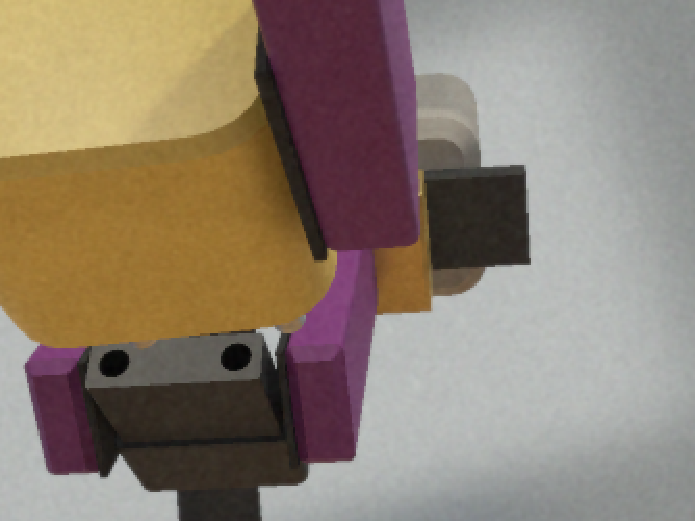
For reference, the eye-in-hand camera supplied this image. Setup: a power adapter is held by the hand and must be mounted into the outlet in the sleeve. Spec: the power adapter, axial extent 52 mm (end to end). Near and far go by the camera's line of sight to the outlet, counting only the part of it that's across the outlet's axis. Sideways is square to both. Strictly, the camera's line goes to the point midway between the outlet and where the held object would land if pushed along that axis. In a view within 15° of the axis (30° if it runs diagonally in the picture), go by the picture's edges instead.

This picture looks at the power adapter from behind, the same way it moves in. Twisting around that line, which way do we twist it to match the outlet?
Clockwise.
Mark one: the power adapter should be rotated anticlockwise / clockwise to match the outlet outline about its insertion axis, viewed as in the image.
clockwise
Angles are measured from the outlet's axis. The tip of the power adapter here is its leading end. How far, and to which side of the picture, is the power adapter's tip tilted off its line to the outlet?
1.9° to the right
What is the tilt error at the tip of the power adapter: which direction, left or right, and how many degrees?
Right, 1.9°
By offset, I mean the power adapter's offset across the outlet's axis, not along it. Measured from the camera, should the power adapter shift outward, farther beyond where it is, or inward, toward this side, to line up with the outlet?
Outward
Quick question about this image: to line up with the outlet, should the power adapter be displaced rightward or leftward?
It should be displaced leftward.
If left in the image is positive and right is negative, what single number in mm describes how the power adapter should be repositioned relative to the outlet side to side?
+7 mm
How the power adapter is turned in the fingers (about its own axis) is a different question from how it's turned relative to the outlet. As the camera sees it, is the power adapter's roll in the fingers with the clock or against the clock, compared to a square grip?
against the clock
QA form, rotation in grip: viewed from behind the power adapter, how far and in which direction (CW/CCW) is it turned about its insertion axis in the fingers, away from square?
2.6° CCW
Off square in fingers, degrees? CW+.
-2.6°
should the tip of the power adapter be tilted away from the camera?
no
